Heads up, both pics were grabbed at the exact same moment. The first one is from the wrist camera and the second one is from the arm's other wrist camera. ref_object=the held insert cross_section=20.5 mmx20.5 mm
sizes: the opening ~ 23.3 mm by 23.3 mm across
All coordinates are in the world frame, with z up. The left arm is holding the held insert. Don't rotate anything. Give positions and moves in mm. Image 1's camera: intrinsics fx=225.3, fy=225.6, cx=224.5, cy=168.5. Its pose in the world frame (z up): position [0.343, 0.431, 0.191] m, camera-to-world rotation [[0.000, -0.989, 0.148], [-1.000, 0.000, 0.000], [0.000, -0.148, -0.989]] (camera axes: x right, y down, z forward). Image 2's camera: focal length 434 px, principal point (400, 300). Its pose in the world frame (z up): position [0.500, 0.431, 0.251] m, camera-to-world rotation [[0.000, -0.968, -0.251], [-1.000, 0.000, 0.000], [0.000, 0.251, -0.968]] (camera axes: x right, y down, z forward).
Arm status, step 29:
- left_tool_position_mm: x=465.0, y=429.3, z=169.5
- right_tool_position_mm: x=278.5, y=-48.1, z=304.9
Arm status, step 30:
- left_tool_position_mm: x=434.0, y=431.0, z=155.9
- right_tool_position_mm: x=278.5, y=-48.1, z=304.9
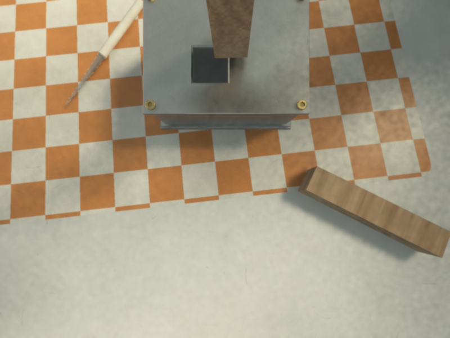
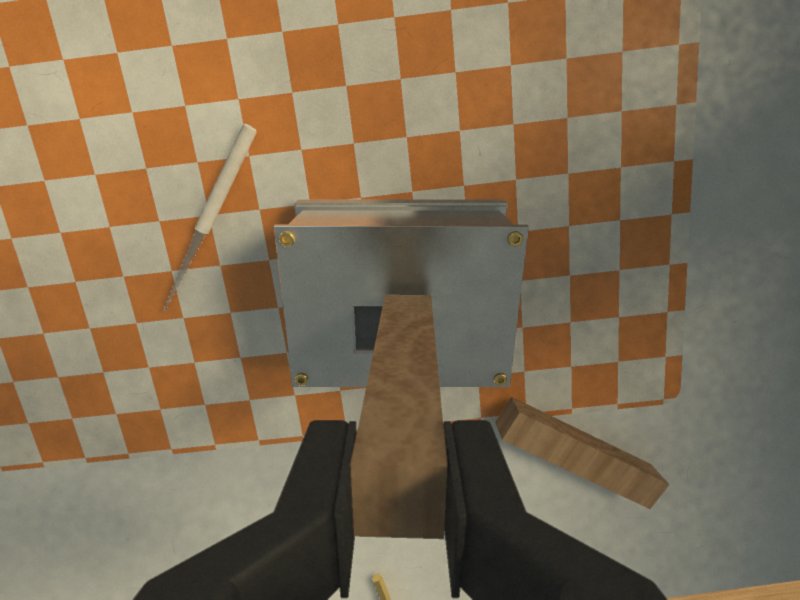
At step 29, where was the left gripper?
x=465.0, y=429.3, z=169.5
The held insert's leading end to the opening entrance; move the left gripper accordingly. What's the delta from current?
x=-9.5, y=13.5, z=-8.6
